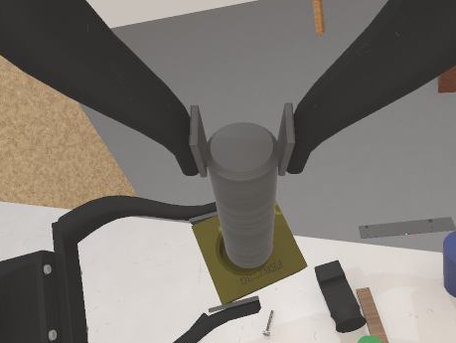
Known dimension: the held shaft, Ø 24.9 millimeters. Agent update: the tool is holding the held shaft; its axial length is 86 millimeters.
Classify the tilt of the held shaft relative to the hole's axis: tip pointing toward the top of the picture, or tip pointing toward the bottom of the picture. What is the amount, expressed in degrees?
Down, 14°

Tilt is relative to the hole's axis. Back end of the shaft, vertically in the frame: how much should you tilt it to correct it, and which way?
14°, down

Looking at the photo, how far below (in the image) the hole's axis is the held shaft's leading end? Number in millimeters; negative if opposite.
+0.7

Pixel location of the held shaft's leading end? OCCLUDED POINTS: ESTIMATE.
(249, 247)

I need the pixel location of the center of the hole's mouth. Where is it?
(243, 246)

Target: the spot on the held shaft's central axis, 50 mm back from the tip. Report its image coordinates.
(245, 200)

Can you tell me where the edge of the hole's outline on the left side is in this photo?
(219, 246)

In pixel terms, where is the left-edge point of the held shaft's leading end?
(229, 247)

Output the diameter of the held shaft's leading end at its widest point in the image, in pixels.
39 px

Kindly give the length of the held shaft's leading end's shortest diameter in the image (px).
36 px

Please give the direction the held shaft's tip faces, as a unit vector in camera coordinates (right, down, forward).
[0.06, 0.54, 0.84]

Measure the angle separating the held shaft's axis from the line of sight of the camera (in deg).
23°

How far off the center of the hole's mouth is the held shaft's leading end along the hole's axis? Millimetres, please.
Can't tell exactly when looking along the axis: probably 0 to 14 mm. A look from the side would help.

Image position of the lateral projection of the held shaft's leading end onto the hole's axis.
(243, 246)

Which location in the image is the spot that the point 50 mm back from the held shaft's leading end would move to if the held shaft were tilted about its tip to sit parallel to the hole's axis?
(250, 228)

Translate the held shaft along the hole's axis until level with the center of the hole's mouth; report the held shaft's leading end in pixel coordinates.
(249, 248)
